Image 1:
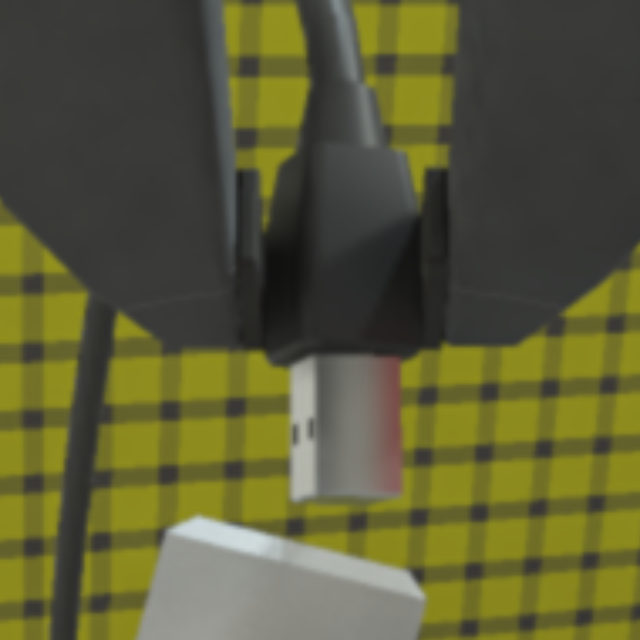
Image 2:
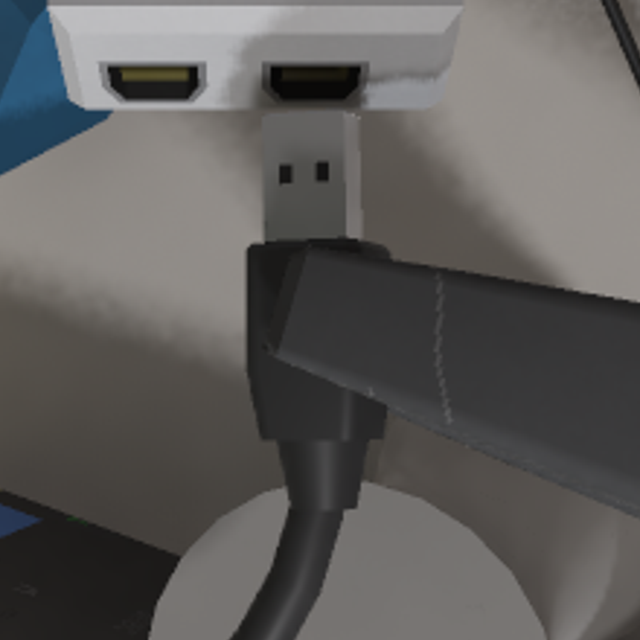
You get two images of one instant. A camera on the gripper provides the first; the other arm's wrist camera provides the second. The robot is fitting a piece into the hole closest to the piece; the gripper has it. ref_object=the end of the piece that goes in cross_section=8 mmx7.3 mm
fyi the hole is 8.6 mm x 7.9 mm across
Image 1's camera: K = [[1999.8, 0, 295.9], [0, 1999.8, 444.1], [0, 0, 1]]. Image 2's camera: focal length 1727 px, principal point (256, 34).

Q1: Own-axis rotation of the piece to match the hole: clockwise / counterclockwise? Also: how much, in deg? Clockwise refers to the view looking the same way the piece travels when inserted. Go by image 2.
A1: clockwise, 22°
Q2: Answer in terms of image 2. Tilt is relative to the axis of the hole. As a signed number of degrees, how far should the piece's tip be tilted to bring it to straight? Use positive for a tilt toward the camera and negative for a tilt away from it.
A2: -15°
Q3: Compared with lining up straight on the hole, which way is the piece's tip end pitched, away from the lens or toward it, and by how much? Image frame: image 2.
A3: Toward the lens, 15°
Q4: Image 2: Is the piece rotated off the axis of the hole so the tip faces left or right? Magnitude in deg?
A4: 0°
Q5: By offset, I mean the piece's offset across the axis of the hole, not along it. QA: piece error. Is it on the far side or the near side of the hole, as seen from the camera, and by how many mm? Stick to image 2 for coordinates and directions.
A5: Near side, 4.1 mm
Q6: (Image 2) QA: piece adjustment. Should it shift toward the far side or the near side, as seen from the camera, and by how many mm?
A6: Far side, 4.1 mm
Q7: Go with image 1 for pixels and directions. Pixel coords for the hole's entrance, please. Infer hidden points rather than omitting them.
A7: (279, 550)
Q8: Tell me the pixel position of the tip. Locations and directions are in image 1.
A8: (343, 500)
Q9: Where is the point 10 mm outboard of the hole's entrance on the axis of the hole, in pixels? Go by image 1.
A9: (309, 436)
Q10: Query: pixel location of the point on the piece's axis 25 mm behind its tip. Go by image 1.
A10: (342, 211)
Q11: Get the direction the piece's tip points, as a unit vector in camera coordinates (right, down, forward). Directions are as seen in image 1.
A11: [0.00, 0.99, -0.13]
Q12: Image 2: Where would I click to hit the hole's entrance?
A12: (314, 82)
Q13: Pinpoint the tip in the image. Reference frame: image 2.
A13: (316, 116)
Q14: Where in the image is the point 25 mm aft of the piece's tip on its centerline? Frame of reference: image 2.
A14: (321, 388)
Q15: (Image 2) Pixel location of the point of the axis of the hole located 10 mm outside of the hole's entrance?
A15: (316, 178)
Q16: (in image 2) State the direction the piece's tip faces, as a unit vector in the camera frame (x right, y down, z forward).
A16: [-0.01, -0.98, 0.20]
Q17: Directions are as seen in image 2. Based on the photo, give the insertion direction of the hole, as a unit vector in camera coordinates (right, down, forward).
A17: [0.00, -0.89, 0.45]
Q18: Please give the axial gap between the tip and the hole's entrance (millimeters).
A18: 5.4 mm
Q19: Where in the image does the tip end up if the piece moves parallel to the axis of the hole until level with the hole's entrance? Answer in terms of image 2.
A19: (315, 64)
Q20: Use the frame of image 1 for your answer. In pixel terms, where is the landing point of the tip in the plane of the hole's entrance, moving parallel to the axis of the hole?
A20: (327, 562)
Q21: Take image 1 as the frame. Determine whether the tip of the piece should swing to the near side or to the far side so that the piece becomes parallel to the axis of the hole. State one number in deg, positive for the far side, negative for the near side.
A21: 0
